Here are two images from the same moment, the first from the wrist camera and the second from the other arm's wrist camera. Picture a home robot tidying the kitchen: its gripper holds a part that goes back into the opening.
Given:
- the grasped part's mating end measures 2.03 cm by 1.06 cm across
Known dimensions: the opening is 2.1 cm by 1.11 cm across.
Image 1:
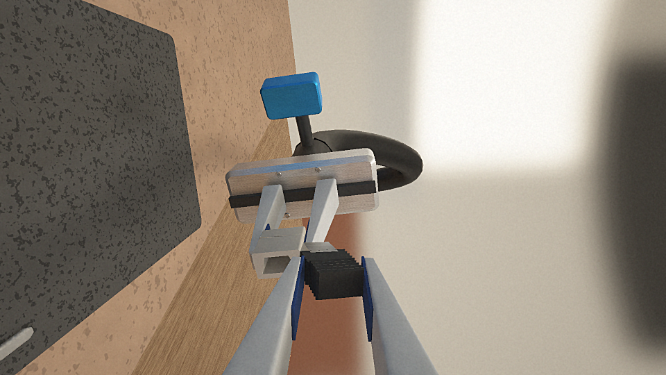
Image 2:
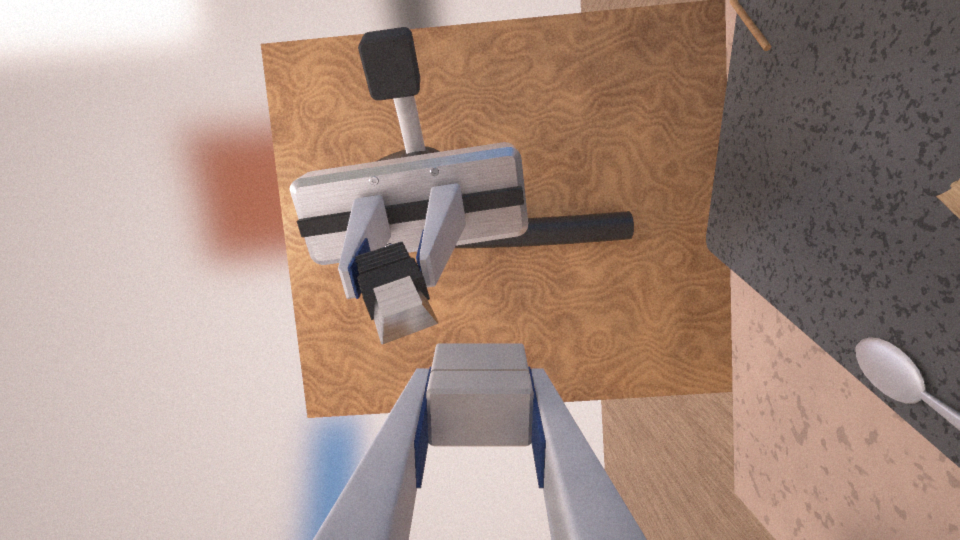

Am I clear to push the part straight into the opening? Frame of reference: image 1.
No. Swing the part's tail end 14° to the left and 21° further from the camera, pivoting on its tip. Turn it 12° anticlockwise, as seen from its tail end. Move the part 17.8 mm to the left and 20.1 mm further from the camera. Then slide it straight in.
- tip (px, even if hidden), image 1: (315, 251)
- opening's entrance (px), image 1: (278, 264)
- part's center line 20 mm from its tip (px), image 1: (325, 264)
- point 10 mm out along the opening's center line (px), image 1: (274, 276)
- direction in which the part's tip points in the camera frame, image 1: [-0.29, -0.10, 0.95]
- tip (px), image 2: (407, 322)
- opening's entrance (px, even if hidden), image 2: (479, 368)
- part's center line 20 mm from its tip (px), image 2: (394, 290)
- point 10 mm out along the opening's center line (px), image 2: (479, 353)
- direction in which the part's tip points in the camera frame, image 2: [0.35, 0.49, -0.80]
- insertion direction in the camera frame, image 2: [0.00, 0.30, -0.96]
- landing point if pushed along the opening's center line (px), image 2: (402, 333)
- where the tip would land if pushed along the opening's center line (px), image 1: (316, 242)
